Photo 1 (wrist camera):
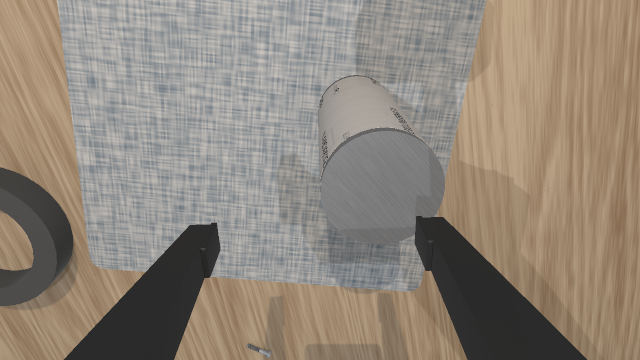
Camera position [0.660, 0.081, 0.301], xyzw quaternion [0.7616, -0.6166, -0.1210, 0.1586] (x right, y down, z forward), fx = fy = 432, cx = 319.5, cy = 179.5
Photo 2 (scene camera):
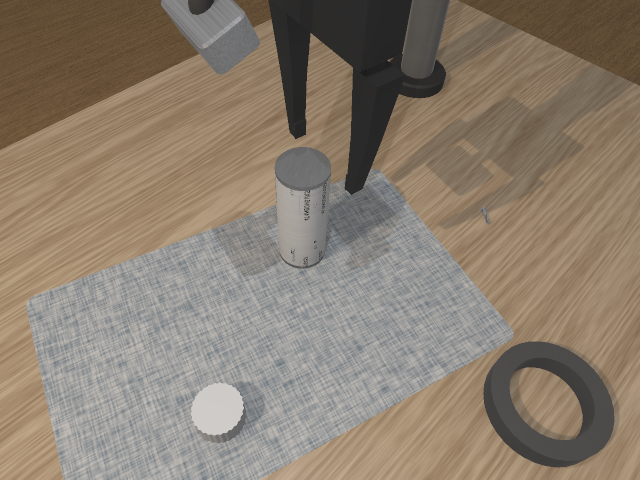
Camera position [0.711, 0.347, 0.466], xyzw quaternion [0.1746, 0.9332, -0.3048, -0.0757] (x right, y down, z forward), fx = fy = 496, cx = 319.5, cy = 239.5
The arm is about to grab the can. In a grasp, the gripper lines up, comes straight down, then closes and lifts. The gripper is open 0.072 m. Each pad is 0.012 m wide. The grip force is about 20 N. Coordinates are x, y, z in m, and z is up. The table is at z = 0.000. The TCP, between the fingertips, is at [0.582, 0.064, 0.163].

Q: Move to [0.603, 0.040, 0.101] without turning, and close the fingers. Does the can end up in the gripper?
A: Yes

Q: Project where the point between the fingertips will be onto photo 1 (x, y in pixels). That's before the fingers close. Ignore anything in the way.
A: [373, 139]

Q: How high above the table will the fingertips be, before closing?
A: 0.101 m
